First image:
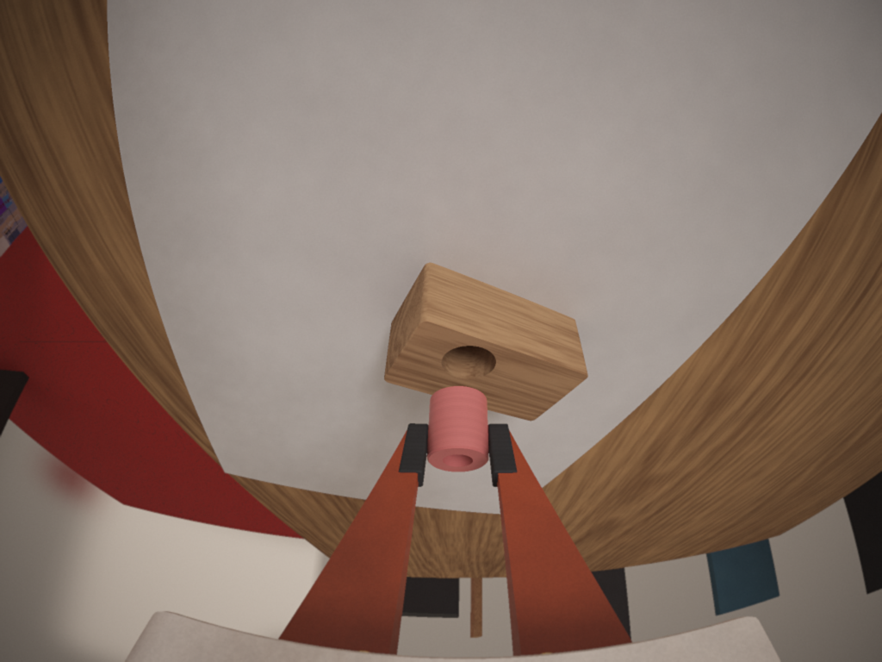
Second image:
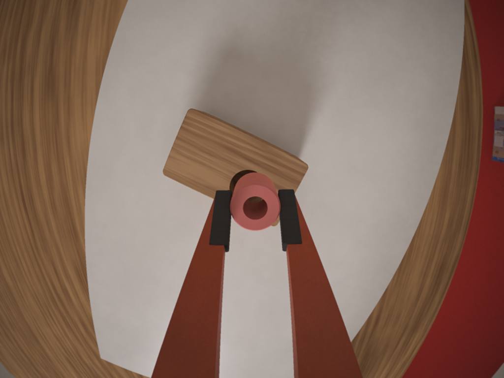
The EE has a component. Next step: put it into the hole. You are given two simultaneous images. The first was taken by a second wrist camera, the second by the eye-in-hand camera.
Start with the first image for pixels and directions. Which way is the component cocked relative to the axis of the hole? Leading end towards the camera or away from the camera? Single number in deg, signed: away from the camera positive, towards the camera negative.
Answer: +0.3

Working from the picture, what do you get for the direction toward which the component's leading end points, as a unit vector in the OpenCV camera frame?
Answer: [0.03, -0.76, 0.65]

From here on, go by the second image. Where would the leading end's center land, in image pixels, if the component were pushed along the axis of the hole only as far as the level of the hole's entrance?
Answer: (254, 185)

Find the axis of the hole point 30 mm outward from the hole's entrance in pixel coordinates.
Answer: (246, 201)

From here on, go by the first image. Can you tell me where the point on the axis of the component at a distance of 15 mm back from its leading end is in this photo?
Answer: (458, 433)

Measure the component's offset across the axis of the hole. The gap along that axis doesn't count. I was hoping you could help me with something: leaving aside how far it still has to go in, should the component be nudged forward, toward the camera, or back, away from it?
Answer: forward

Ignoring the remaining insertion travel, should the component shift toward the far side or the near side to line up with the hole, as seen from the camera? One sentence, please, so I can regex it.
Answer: It should shift toward the near side.

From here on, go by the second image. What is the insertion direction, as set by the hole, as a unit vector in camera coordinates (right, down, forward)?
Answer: [0.01, -0.26, 0.96]

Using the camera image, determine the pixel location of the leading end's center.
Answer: (254, 192)

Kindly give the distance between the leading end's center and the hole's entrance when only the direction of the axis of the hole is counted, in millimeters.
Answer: 19.6 mm

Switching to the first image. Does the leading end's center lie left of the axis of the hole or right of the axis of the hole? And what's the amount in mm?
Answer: Left, 4.7 mm

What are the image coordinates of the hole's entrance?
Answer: (468, 363)

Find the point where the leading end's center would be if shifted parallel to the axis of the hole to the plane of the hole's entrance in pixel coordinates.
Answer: (458, 365)

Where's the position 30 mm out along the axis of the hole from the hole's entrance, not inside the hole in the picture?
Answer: (469, 421)

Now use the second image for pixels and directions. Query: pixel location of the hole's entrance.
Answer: (247, 188)

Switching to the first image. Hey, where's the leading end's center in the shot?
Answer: (458, 402)
